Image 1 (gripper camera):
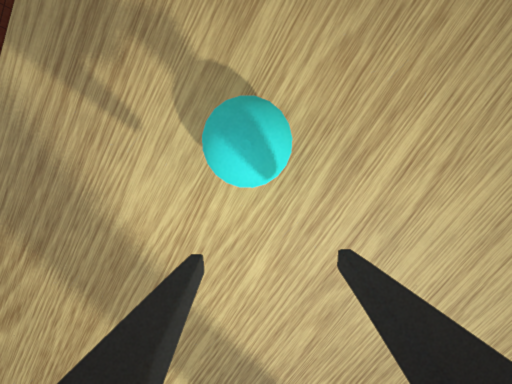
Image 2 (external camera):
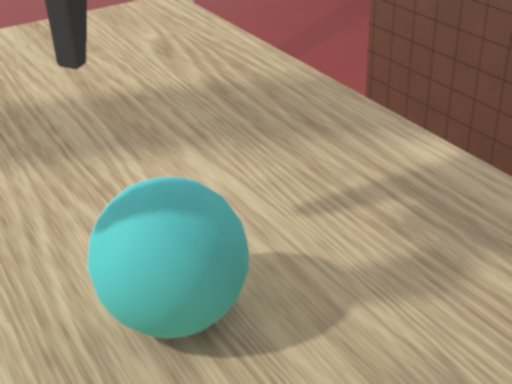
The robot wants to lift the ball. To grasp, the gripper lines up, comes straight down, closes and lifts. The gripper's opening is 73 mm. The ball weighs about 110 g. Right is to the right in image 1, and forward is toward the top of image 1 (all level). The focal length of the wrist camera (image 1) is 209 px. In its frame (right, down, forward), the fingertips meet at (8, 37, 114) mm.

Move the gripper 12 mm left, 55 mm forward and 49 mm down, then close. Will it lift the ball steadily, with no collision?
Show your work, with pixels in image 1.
Open fingertips: (198, 154) and (300, 151)
Their height above the table: 58 mm
Way in: clear.
The fingers overlap it by 14 mm from their tips.
They meet a corner or a slope.
That's too steep for friction to hold.
Answer: No.
